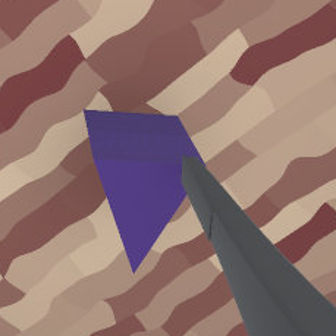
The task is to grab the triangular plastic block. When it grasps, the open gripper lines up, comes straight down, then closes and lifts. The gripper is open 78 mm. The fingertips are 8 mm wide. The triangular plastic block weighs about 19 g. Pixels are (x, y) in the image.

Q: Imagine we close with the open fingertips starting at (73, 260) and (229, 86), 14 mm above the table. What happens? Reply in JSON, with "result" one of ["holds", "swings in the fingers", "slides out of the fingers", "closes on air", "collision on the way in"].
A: {"result": "holds"}
